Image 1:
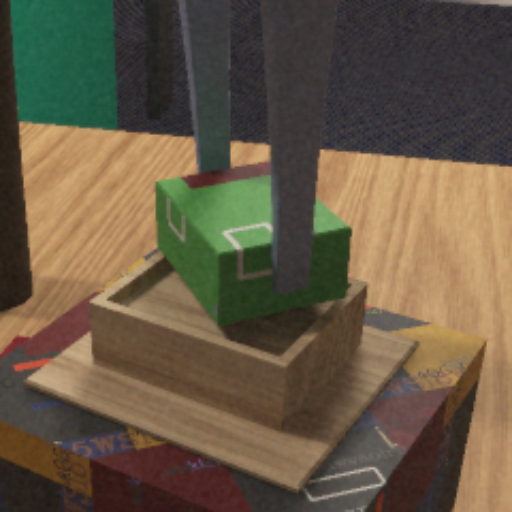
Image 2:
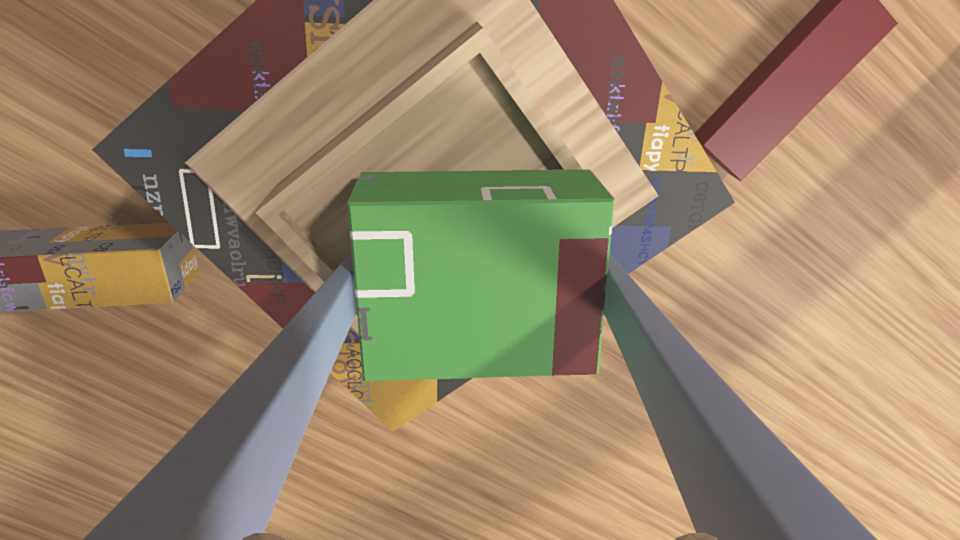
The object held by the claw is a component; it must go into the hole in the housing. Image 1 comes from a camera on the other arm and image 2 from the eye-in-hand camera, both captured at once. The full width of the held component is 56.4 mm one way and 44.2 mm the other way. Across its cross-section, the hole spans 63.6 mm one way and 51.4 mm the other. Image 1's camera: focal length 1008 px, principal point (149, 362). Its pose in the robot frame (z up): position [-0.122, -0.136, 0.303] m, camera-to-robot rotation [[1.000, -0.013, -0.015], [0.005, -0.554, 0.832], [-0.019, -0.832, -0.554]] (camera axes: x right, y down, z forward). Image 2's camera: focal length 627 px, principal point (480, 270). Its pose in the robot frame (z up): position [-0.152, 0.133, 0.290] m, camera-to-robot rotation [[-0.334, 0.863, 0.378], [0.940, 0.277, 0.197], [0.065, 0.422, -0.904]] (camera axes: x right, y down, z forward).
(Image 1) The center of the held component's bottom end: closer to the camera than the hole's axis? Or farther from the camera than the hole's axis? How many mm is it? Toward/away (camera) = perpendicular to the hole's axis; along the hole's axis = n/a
12.3 mm farther
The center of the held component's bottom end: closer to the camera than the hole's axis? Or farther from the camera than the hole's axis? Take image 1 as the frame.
farther
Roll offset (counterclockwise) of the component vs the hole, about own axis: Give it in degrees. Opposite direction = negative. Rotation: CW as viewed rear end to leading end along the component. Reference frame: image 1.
-37
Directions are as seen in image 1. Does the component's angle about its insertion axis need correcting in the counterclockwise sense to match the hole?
Yes.
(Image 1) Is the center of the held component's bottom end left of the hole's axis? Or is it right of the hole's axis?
right
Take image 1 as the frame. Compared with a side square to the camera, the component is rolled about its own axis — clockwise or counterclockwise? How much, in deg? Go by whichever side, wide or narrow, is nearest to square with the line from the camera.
24° counterclockwise
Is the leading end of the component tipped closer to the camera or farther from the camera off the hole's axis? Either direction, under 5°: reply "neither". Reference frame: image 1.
neither
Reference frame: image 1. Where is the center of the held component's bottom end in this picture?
(247, 272)
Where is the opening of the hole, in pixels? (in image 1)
(230, 292)
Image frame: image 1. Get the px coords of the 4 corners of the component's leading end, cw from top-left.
(159, 248), (270, 225), (343, 298), (219, 326)
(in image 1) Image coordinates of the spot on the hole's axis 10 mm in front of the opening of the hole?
(230, 265)
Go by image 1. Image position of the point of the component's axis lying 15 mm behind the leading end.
(247, 232)
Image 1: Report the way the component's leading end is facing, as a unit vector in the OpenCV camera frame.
[0.04, 0.82, 0.57]
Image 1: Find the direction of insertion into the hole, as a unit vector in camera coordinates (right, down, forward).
[0.02, 0.83, 0.55]
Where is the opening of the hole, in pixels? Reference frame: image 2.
(441, 216)
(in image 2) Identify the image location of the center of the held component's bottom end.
(476, 252)
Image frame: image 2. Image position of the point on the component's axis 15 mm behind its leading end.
(479, 276)
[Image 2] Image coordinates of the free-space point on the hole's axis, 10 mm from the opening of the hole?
(441, 230)
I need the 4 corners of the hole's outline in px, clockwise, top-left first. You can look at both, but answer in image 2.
(277, 214), (480, 52), (598, 217), (409, 350)
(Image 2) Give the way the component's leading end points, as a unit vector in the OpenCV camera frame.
[-0.05, -0.40, 0.91]
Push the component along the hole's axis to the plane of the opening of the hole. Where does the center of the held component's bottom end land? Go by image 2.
(476, 251)
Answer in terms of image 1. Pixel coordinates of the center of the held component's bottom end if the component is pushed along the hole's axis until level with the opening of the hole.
(246, 274)
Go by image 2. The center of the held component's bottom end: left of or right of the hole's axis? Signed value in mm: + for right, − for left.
+8.2
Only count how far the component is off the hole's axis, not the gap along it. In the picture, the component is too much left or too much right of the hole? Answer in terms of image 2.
Too much right
